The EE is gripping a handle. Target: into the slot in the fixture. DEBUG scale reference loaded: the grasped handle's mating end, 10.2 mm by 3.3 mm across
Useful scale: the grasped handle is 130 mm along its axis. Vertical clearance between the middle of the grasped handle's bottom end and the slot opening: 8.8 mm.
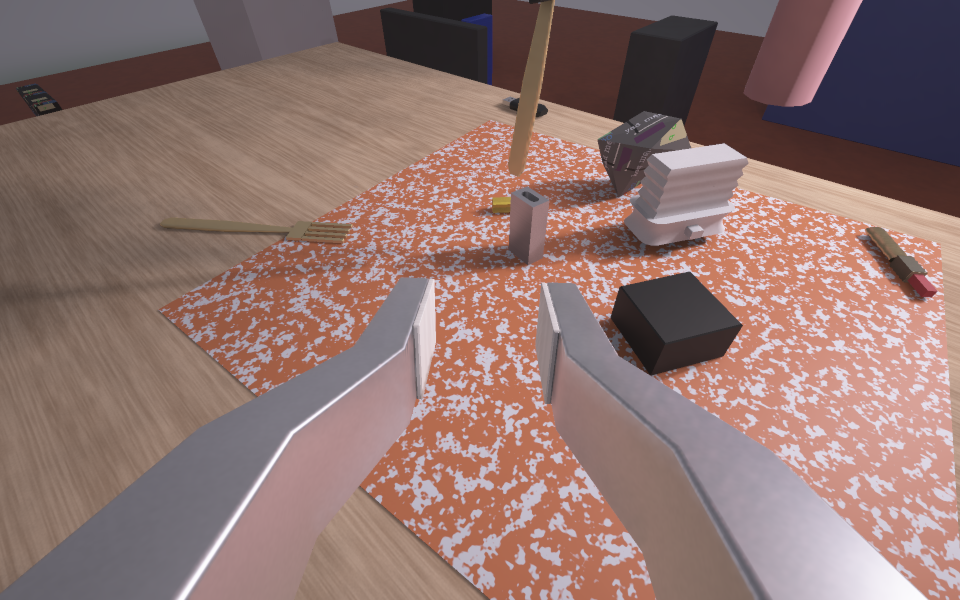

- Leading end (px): (514, 174)
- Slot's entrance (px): (530, 196)
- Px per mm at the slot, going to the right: 1.8
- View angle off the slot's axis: 59°
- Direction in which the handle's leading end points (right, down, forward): [-0.13, 0.77, 0.63]
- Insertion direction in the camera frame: [0.01, 0.71, 0.70]
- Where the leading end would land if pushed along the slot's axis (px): (513, 189)
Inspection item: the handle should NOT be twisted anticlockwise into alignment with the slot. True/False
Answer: True
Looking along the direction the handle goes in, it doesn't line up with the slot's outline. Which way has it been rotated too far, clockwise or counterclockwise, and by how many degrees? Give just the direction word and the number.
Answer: counterclockwise 20
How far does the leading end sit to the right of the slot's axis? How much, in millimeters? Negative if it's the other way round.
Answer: -9
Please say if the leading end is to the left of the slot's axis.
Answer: Yes
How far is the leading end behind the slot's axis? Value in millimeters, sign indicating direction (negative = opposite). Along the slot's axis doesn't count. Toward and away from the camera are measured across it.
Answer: 7
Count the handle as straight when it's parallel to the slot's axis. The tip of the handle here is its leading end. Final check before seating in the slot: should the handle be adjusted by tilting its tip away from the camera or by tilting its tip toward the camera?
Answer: It should be adjusted by tilting its tip 6° away from the camera.
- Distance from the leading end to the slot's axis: 12 mm
